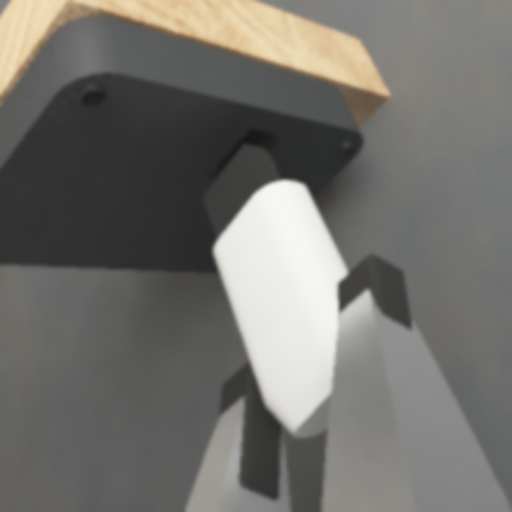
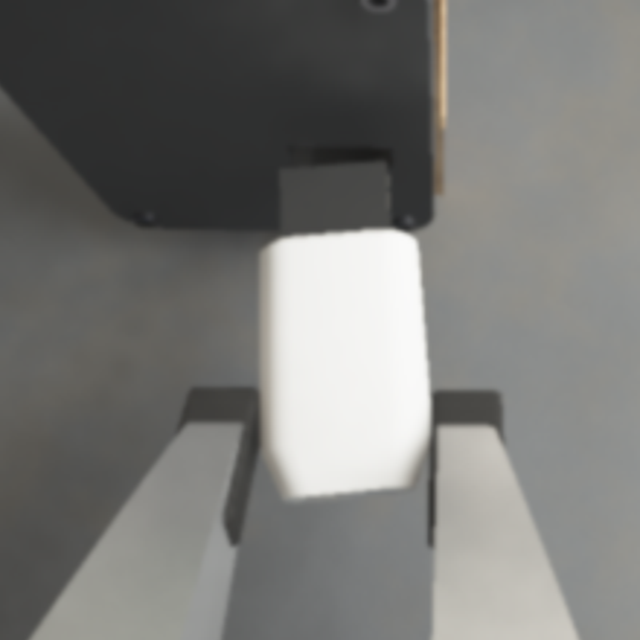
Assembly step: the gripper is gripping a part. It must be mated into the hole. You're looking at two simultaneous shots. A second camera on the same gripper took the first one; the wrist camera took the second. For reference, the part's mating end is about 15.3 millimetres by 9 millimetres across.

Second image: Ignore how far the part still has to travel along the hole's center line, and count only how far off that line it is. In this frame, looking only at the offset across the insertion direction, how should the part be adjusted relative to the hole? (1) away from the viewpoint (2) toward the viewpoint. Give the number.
1

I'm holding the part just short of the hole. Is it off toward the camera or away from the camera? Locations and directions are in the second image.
It's off toward the camera.

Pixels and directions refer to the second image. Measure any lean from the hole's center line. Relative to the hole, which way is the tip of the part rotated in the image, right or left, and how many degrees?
Left, 6 degrees
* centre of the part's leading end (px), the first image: (239, 172)
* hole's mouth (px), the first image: (246, 156)
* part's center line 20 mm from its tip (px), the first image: (275, 258)
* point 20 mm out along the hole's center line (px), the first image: (275, 242)
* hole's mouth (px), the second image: (342, 161)
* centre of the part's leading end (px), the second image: (336, 177)
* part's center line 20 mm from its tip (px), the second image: (341, 304)
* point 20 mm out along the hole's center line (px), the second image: (333, 282)
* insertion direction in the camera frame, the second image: [0.01, -0.92, 0.39]
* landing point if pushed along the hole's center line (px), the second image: (338, 151)
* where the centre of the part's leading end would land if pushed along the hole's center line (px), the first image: (234, 154)

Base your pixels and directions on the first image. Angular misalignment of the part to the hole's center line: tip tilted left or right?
left

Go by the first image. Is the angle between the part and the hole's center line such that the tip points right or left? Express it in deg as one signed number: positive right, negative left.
-5

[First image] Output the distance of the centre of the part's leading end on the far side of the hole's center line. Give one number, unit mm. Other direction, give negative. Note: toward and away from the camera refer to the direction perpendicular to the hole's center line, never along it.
-2.2

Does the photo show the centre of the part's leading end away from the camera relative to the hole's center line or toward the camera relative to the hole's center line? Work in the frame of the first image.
toward

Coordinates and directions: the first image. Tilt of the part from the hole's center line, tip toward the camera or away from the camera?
away

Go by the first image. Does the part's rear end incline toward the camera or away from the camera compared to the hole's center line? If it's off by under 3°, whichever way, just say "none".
toward
